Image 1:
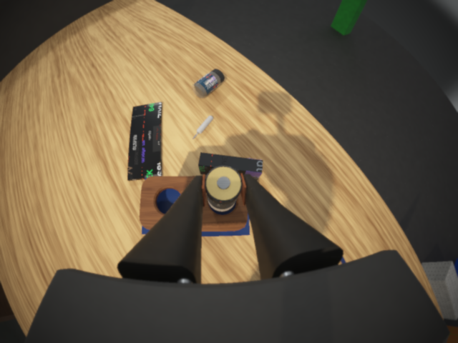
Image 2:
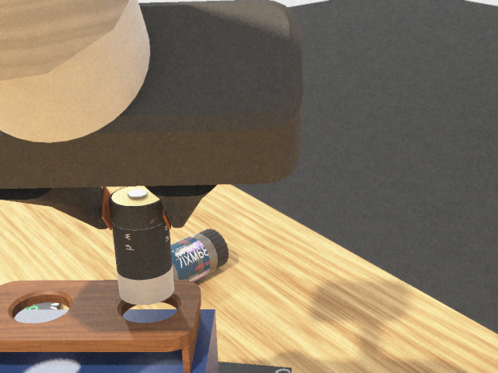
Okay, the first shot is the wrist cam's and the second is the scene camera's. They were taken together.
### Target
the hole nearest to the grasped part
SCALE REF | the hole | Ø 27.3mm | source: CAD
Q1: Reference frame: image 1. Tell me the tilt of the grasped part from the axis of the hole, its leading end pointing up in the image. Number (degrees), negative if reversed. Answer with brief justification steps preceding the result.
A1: Leading end at [221, 197]
50 mm back along its center line: [223, 183]
If it were straight, that would be at [223, 183]
The difference has a component of 0.0 px down in the image
At about 1.42 px/mm, that's 0.0 / 1.42 = 0.0 mm
Its back end leans asin(0.0 / 50) = 0° that way
Answer: 0
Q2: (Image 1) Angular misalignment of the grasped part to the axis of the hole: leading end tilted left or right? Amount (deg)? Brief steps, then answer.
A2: Leading end at [221, 197]
50 mm back along its center line: [223, 183]
If it were straight, that would be at [223, 183]
The difference has a component of 0.0 px right
At about 1.47 px/mm, that's 0.0 / 1.47 = 0.0 mm
Its back end leans asin(0.0 / 50) = 0° that way
Answer: 0°
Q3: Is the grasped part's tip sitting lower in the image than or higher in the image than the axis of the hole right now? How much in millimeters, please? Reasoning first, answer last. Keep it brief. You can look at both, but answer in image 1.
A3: Leading end at [221, 197], hole at [222, 200]
Gap along the axis ≈ 6.8 mm
Pushed straight in, it lands at [221, 198]
Its miss has a component of 1.7 px up in the image
Scale that way ≈ 1.03 px/mm
Offset = 1.7 / 1.03 = 1.7 mm
Answer: Higher, 1.7 mm
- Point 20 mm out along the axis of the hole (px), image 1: [223, 196]
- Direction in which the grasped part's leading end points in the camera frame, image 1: [-0.04, 0.35, 0.93]
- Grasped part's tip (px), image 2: [146, 291]
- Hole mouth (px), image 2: [149, 305]
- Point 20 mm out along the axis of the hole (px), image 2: [145, 268]
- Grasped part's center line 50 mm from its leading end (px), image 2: [137, 195]
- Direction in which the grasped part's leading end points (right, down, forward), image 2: [0.03, 0.92, 0.39]
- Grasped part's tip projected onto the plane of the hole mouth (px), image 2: [148, 303]
